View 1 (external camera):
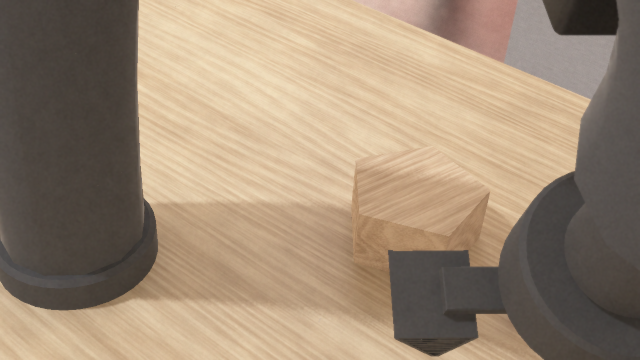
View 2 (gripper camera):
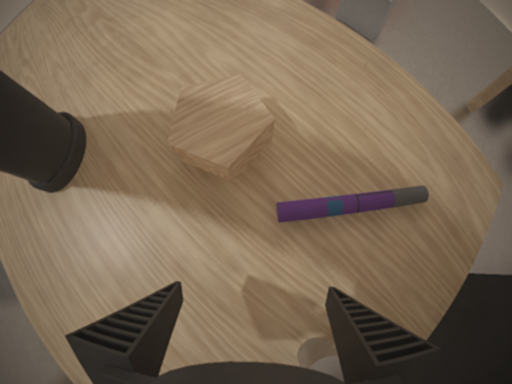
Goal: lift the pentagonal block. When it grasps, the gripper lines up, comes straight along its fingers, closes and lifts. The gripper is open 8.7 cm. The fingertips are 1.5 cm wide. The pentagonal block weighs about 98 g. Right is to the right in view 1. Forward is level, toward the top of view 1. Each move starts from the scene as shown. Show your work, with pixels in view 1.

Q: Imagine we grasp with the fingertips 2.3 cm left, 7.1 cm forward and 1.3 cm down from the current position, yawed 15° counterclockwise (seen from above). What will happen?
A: Open fingertips: [379, 263] and [527, 233]
Their height above the table: 3.8 cm
Way in: clear.
Between the pads: nothing. They close 0.8 cm short of it.
Answer: The fingers miss it, and close on air.

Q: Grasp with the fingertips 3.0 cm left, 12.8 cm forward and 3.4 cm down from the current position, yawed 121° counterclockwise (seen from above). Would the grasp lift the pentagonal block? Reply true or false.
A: Open fingertips: [382, 169] and [477, 251]
Their height above the table: 1.6 cm
Way in: clear.
The fingers overlap it by 2.7 cm from their tips.
Width at the pads: 6.8 cm
Once gripped, the pads press on it about 20° from head-on.
Weight: about 98 g
Center of mass: [413, 211]
The pads can hold that.
Answer: true

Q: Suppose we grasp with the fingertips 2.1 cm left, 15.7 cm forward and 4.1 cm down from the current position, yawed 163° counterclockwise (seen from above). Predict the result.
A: Open fingertips: [367, 173] and [503, 199]
Their height above the table: 1.0 cm
Way in: clear.
The fingers overlap it by 2.3 cm from their tips.
They meet a corner or a slope.
That's too steep for friction to hold.
Answer: It slips out as the fingers close.
